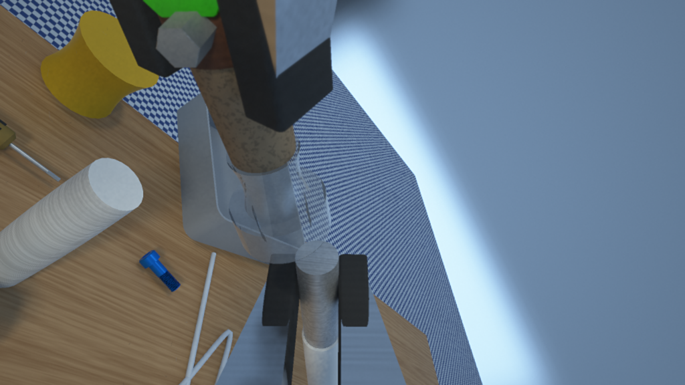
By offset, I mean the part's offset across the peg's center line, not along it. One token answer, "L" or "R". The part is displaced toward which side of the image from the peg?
L
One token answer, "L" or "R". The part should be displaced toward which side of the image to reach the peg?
R
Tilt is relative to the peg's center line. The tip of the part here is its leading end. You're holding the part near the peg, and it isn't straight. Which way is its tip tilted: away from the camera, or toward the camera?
away
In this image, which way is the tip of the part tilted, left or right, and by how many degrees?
Right, 5.9 degrees
